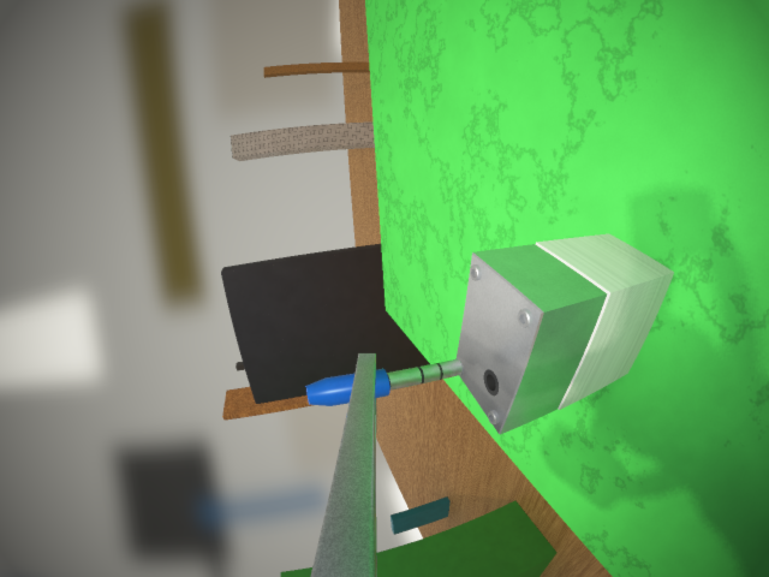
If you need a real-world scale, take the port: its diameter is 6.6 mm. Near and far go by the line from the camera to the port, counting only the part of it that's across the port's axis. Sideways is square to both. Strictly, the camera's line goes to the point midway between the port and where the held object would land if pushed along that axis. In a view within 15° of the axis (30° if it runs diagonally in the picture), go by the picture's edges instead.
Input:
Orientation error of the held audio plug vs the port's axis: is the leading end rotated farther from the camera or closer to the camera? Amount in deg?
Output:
3° farther

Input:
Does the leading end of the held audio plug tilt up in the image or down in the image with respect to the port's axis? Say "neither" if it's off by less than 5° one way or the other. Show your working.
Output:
Leading end at x=460, y=366
50 mm back along its center line: x=328, y=392
If it were straight, that would be at x=329, y=398
The difference has a component of 5.8 px up in the image
At about 2.91 px/mm, that's 5.8 / 2.91 = 2.0 mm
Its back end leans asin(2.0 / 50) = 2° that way, so its leading end points down in the image
Final answer: neither

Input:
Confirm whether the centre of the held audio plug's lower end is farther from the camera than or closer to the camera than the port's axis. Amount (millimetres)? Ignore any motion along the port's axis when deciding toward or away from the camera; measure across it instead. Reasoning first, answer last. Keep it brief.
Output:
Leading end at x=460, y=366, port at x=491, y=382
Gap along the axis ≈ 8.8 mm
Pushed straight in, it lands at x=479, y=361
Its miss has a component of 5.1 px farther from the camera
Scale that way ≈ 1.25 px/mm
Offset = 5.1 / 1.25 = 4.1 mm
Final answer: 4.1 mm farther
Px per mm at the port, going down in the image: 2.6
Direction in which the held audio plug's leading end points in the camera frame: [0.95, -0.10, 0.30]
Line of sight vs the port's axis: 61°
